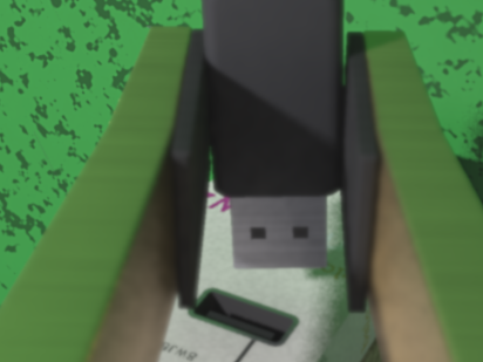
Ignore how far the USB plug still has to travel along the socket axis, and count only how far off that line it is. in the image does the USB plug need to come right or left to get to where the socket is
left
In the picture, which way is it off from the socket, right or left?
right
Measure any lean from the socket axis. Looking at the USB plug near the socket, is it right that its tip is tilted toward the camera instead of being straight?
Yes
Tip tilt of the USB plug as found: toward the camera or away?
As found, the tip is tilted 2° toward the camera.
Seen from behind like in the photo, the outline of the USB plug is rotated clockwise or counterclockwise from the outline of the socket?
counterclockwise
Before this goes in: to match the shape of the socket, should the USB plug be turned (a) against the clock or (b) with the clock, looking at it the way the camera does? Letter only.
b
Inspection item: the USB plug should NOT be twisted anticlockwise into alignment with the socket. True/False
True
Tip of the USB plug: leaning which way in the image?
Right
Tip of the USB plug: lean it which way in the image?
Left
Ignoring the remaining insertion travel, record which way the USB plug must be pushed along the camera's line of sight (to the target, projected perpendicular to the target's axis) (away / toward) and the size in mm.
Toward, 3.1 mm
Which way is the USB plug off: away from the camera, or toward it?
away
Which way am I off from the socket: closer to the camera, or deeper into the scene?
Deeper into the scene.
